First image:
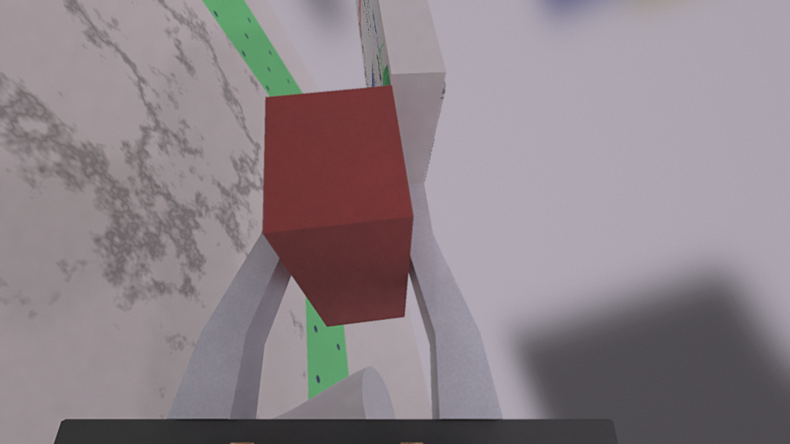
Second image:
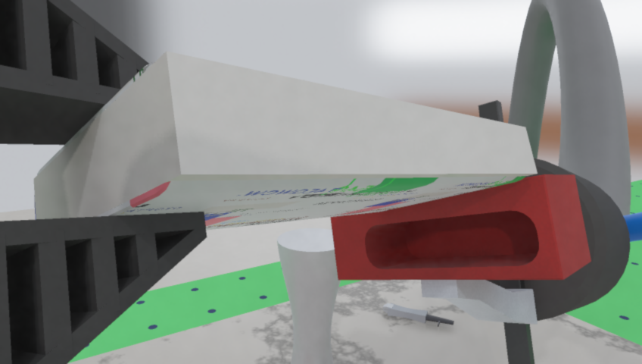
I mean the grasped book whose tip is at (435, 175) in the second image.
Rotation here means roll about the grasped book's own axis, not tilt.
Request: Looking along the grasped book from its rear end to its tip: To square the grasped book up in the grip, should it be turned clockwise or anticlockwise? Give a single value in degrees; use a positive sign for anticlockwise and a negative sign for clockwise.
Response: 0.0
